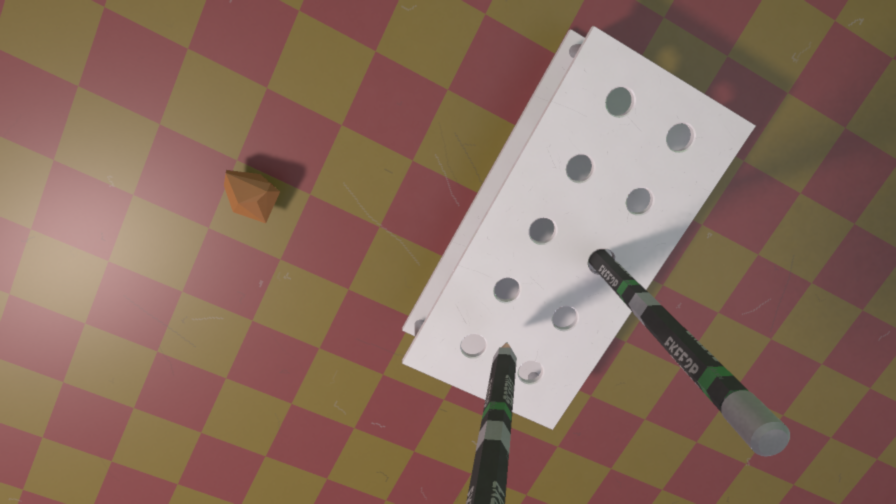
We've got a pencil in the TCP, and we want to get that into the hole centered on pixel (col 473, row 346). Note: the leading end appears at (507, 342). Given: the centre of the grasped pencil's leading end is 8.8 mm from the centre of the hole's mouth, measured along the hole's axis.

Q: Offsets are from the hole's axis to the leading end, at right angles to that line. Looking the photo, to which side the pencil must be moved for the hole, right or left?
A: Left
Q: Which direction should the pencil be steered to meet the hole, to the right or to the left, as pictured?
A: It should be steered to the left.
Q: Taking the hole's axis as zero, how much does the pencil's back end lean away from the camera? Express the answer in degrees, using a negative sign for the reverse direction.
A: -10.0
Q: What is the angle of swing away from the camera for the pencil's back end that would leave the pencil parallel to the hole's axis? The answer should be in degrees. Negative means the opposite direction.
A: 10.0
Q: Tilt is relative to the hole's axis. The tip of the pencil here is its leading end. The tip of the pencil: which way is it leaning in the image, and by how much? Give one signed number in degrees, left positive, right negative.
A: -9.7°
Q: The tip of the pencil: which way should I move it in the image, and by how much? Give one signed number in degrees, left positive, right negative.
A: 9.7°
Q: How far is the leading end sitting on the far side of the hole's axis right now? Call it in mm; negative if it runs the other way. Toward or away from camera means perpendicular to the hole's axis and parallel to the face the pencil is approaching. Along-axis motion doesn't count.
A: -2.2
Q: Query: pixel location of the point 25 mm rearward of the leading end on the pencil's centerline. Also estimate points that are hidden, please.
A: (503, 370)
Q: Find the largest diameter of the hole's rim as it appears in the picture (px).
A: 25
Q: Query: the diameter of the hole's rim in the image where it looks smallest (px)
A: 23
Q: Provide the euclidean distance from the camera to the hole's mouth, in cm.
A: 22.7 cm
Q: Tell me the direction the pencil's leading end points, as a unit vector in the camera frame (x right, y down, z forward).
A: [0.14, -0.20, 0.97]
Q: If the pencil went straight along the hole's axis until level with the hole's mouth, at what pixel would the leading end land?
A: (503, 332)
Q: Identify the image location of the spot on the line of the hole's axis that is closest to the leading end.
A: (476, 357)
